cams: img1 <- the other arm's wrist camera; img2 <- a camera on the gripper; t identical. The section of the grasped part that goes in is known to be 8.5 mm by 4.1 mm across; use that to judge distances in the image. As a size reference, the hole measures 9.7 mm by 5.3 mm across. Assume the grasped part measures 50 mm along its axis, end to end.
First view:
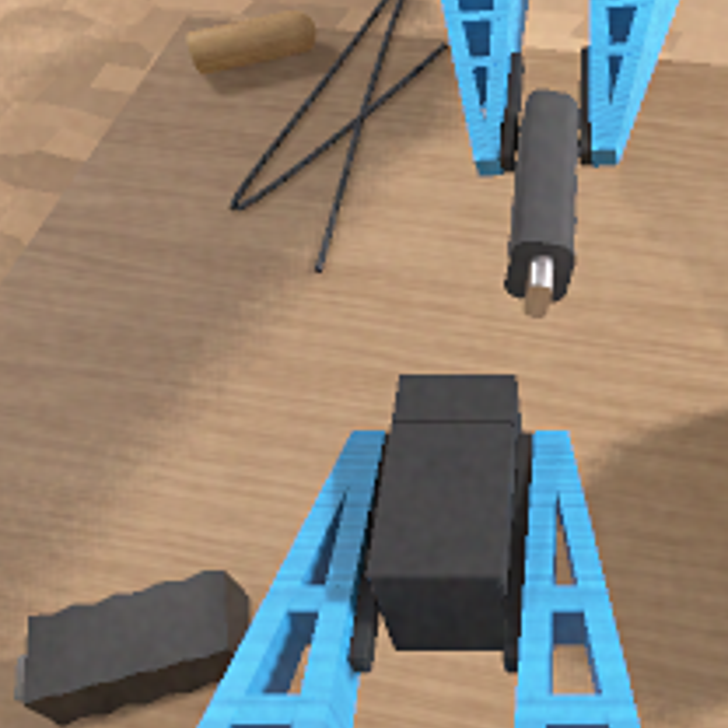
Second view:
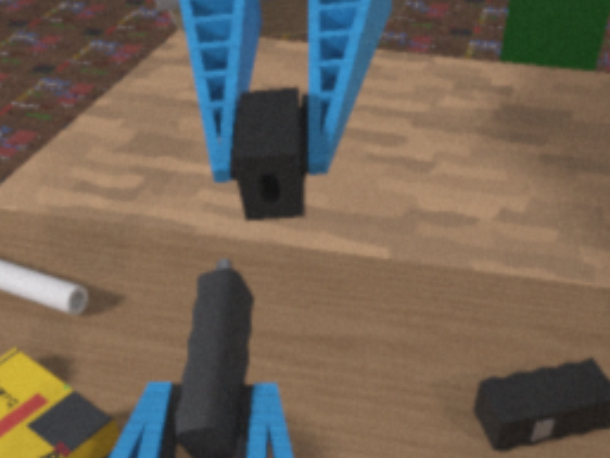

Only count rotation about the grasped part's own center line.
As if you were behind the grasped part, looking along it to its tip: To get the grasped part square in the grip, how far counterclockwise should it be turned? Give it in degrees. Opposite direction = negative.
-19

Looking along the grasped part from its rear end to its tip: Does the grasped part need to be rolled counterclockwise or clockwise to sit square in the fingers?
clockwise

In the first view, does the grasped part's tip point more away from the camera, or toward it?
toward
